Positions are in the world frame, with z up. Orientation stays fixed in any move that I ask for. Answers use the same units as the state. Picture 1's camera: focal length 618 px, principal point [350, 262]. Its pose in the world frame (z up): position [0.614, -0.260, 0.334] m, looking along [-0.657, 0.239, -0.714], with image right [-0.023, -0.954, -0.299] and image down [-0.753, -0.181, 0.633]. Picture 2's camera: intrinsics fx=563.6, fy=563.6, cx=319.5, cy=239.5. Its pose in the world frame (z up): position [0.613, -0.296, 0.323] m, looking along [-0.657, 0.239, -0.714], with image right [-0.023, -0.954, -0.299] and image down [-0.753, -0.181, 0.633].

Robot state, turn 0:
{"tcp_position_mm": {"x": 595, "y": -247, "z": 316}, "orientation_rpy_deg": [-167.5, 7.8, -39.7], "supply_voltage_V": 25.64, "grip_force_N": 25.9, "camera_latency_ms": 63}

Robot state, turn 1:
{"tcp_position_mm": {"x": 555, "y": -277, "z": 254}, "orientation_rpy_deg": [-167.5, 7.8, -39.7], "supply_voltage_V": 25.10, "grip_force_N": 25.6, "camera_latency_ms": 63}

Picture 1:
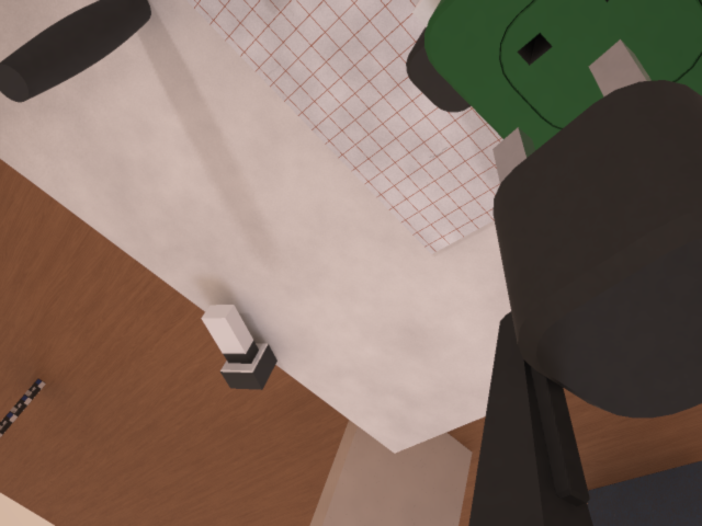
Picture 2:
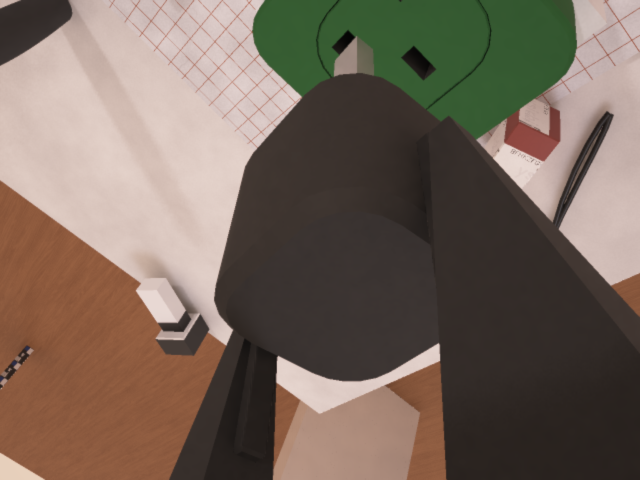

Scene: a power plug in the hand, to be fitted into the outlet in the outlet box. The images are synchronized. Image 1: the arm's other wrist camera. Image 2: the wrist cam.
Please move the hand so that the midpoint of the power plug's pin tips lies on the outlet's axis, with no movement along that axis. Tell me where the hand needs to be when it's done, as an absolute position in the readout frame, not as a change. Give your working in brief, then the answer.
Now at {"x": 555, "y": -277, "z": 254}
Move by {"x": -1, "y": -1, "z": 0}
x: 555 - 1 = 554
y: -277 - 1 = -278
z: 254 + 0 = 254
=> {"x": 554, "y": -278, "z": 254}

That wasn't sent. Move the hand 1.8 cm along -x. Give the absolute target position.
{"x": 537, "y": -277, "z": 254}

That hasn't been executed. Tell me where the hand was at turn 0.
{"x": 595, "y": -247, "z": 316}
